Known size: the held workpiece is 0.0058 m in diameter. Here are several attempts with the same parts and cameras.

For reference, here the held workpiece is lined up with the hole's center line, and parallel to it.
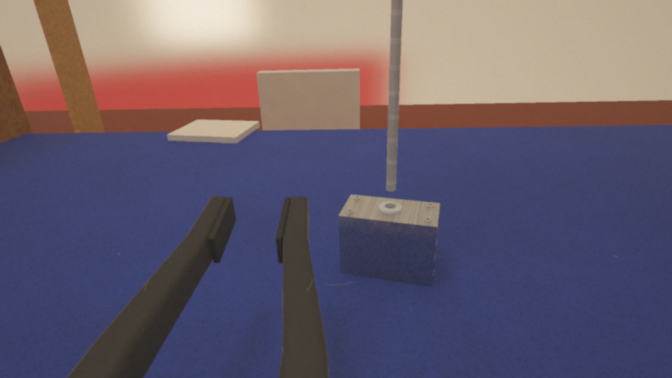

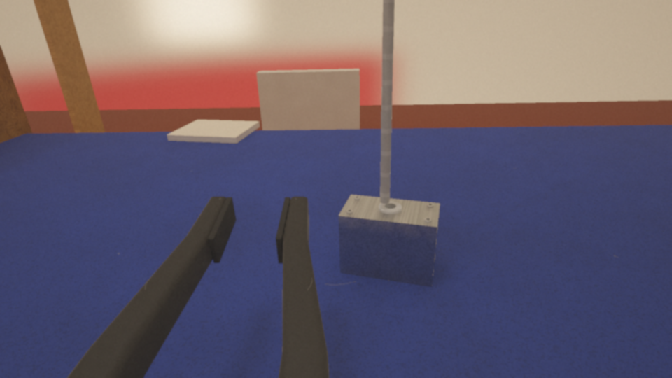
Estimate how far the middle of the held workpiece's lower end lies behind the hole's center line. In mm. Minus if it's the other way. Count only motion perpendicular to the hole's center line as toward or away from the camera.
-1.8
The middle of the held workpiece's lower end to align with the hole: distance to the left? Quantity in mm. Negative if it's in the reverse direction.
-3.4
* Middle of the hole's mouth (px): (390, 205)

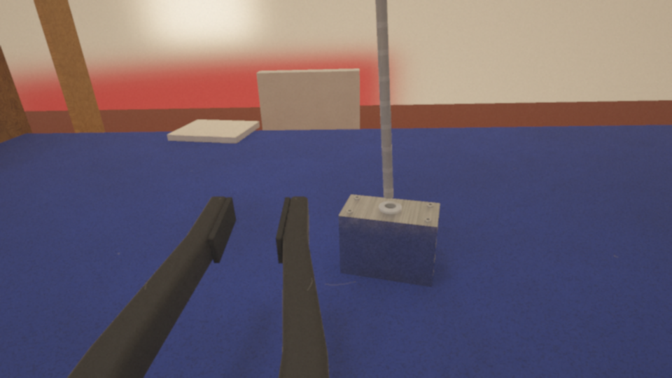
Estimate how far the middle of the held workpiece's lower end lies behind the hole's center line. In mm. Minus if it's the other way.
0.1
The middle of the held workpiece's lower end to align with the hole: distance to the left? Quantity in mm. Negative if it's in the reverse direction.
-1.2
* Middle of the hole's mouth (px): (390, 205)

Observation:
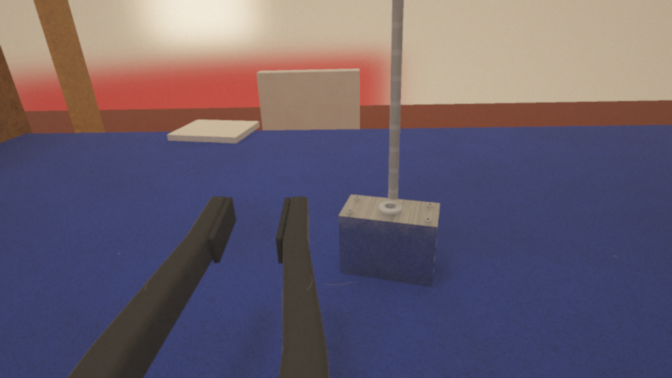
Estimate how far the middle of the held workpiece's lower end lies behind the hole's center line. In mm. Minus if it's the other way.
0.5
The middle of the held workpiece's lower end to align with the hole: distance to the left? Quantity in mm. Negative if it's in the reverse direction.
1.4
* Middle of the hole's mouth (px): (390, 205)

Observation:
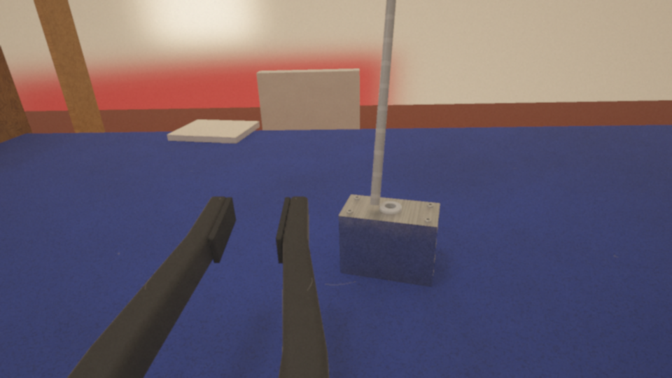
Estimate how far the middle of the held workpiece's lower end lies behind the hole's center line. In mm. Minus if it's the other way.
-1.9
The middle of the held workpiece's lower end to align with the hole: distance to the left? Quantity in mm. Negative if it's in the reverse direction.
-9.4
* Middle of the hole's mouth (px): (390, 205)

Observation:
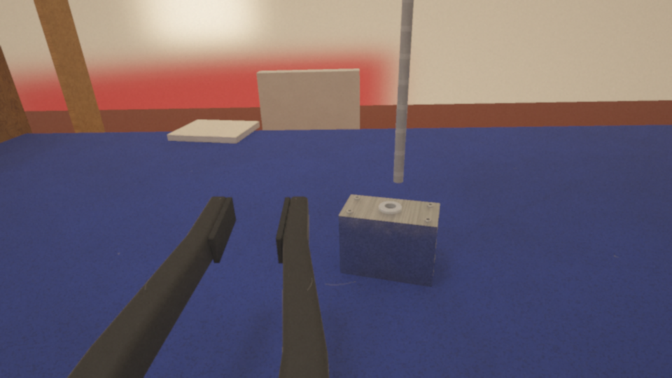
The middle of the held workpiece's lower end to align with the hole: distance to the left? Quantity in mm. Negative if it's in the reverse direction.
4.1
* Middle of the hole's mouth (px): (390, 205)

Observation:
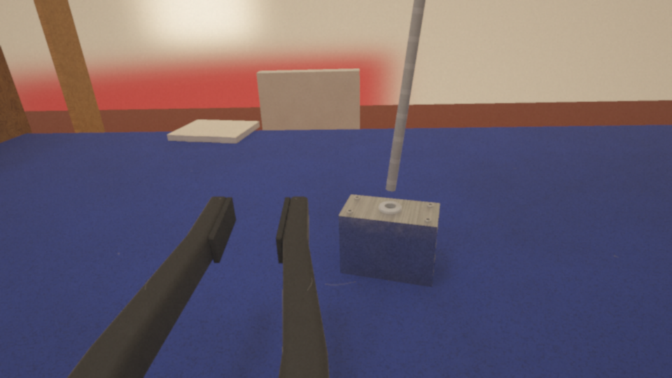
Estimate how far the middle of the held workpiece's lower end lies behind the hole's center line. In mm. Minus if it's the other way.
-2.2
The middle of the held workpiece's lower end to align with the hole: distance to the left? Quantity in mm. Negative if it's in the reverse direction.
-0.2
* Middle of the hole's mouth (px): (390, 205)

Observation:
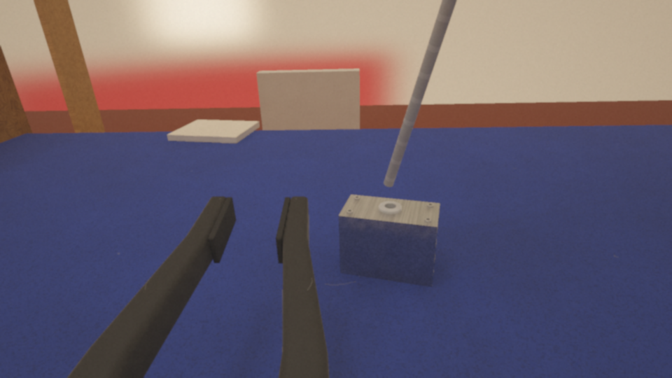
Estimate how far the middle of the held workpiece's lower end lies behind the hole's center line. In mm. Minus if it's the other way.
-2.7
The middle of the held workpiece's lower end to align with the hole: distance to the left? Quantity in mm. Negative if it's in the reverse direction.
-1.5
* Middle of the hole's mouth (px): (390, 205)
